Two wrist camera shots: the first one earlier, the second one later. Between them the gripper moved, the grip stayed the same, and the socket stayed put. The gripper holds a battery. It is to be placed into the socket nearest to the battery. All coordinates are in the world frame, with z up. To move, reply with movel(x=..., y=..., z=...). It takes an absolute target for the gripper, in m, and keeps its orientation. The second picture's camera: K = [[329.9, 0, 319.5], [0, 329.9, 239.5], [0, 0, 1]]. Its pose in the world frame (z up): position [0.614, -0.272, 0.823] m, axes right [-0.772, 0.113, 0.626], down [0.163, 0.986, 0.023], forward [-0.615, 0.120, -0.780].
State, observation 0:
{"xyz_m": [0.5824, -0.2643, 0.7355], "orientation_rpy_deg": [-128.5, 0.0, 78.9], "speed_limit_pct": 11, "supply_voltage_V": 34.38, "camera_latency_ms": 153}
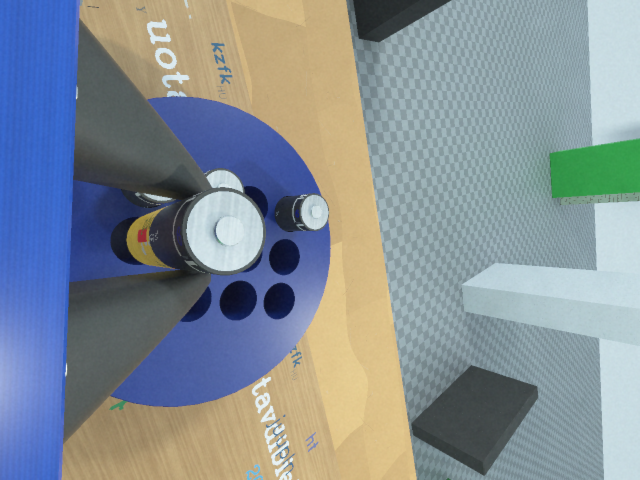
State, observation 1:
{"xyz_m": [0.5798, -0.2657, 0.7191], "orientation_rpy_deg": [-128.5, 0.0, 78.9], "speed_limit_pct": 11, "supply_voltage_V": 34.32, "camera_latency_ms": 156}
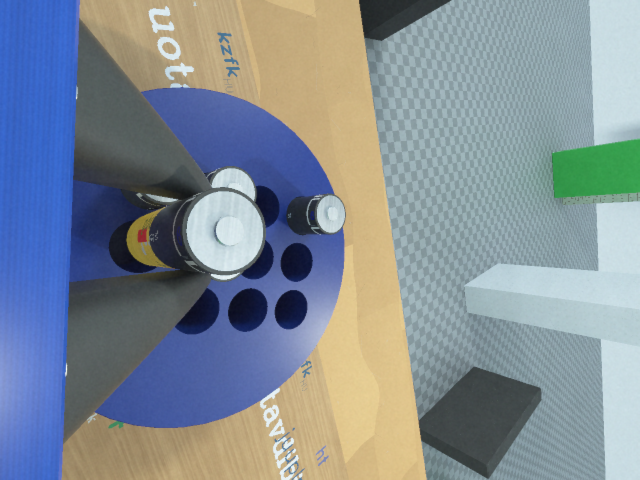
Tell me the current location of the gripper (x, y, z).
[0.5798, -0.2657, 0.7191]
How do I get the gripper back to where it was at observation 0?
movel(x=0.5824, y=-0.2643, z=0.7355)
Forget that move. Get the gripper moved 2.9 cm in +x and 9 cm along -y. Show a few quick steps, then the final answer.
Now at [0.5798, -0.2657, 0.7191]
Move by [0.0290, -0.0900, 0.0000]
x: 0.5798 + 0.0290 = 0.6088
y: -0.2657 - 0.0900 = -0.3557
z: 0.7191 + 0.0000 = 0.7191
Answer: movel(x=0.6088, y=-0.3557, z=0.7191)
